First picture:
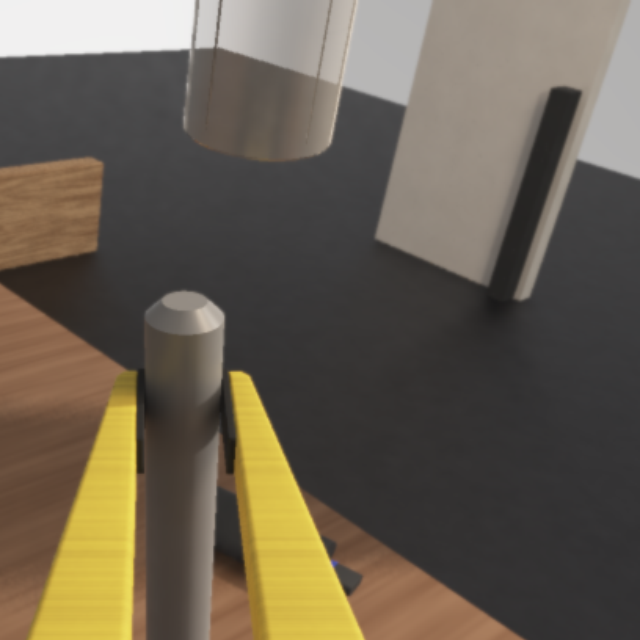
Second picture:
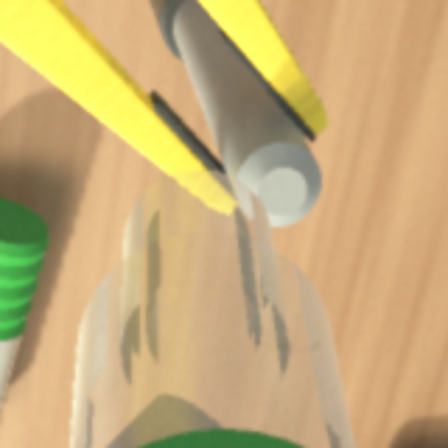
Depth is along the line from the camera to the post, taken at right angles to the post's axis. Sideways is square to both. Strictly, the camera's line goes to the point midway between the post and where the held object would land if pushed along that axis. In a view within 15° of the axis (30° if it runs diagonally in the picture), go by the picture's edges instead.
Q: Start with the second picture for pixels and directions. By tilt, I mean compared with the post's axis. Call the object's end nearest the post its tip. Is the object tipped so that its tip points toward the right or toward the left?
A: Its tip points toward the right.
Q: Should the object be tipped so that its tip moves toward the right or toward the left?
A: Its tip should move toward the left.
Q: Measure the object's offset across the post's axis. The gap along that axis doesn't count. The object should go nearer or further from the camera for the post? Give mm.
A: Further, 7.9 mm.
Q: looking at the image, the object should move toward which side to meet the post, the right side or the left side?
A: the right side
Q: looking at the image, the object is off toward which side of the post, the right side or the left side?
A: the left side
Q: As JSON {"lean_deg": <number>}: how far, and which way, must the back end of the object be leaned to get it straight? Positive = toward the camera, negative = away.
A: {"lean_deg": -2}
